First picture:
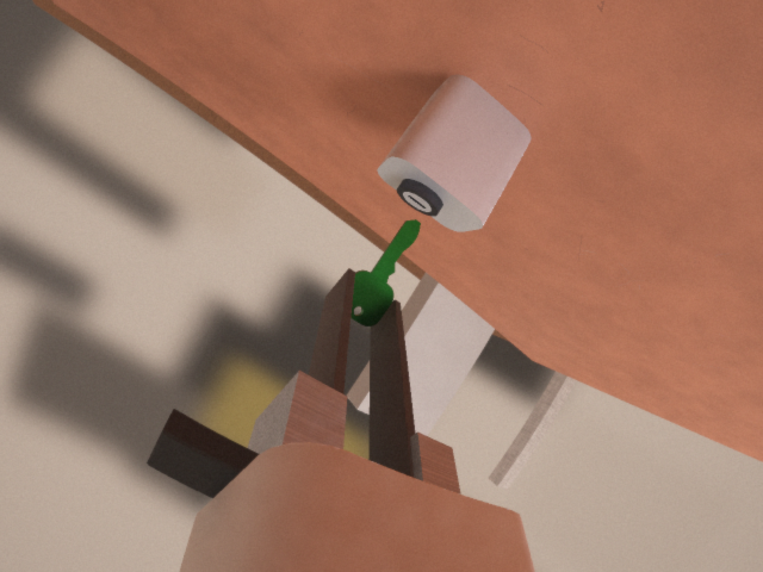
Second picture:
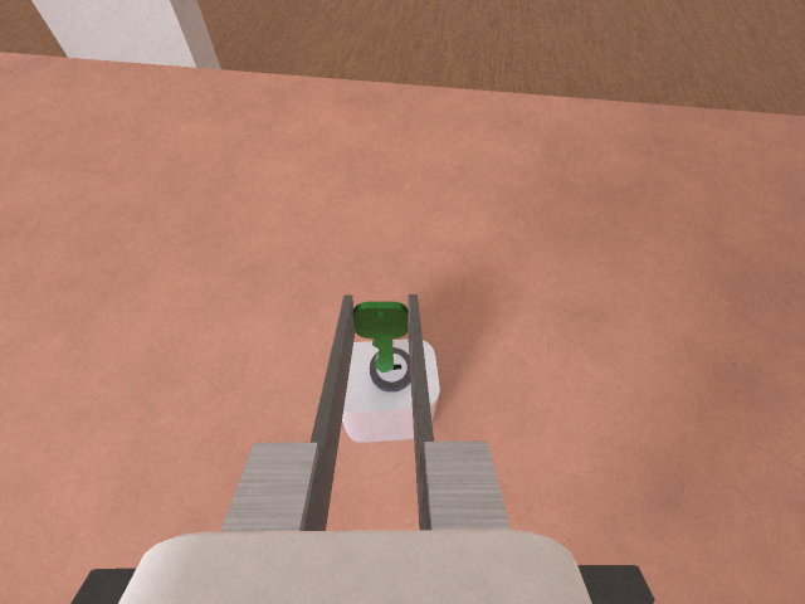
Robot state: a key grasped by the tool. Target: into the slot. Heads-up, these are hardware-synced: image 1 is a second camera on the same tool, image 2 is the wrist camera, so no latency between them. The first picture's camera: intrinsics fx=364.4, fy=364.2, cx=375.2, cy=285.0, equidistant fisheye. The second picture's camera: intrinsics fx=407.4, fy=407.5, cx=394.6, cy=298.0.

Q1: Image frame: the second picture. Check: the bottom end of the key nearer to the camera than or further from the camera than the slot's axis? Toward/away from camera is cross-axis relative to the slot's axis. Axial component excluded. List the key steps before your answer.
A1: The second picture: tip at (383, 370), slot at (391, 367)
The first picture: tip at (417, 221), slot at (417, 202)
Let g be the gap along the axis, d the offset away from the second picture's camera, and s the offset to the right in the second picture
s ≈ -3.7 mm
In the second picture it looks -1.3 mm out along the axis: 0.41 g + 0.91 d + 0.02 s = -1.3
In the first picture it looks 6.9 mm out along the axis: 0.94 g + 0.33 d - 0.08 s = 6.9
Solving: g = 8.9 mm, d = -5.4 mm
So: Nearer

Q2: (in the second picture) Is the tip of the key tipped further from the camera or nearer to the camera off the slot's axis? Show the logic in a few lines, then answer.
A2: If it were straight, the key would be seen about 24° from end-on
It's seen about 28° from end-on
Its back end leans 28 - 24 = 4° further from the camera, so its tip points nearer to the camera
So: Nearer
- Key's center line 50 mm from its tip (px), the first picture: (353, 317)
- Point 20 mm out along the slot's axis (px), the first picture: (393, 237)
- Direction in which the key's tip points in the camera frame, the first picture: [0.56, -0.83, 0.02]
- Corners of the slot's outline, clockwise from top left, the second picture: (381, 365), (401, 364), (401, 369), (381, 370)
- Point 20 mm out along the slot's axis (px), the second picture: (391, 348)
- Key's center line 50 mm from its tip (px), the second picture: (380, 305)
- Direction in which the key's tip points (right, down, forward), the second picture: [0.01, 0.61, 0.79]
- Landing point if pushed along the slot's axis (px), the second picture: (384, 377)
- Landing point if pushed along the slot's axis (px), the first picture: (427, 205)

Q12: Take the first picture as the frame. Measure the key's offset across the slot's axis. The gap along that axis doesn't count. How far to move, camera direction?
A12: 4.2 mm away from the camera.

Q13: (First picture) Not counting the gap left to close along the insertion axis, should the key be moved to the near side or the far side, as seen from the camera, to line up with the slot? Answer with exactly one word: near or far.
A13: far
